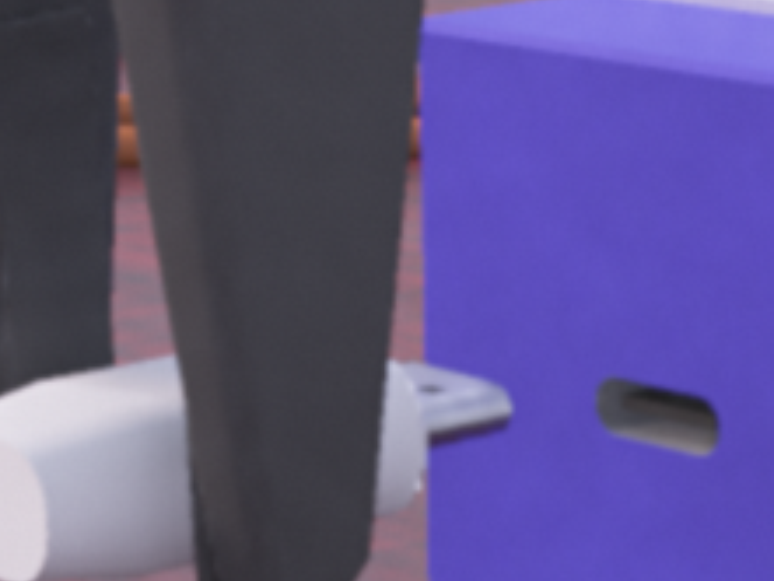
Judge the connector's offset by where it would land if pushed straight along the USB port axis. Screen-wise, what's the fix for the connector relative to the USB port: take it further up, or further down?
Take it further down on the screen.
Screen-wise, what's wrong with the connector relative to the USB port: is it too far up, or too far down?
It's too far up on the screen.
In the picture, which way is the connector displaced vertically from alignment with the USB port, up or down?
Up
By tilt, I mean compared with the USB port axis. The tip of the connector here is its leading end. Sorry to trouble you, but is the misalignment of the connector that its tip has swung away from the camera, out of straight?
No
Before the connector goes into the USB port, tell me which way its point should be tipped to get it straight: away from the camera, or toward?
Away
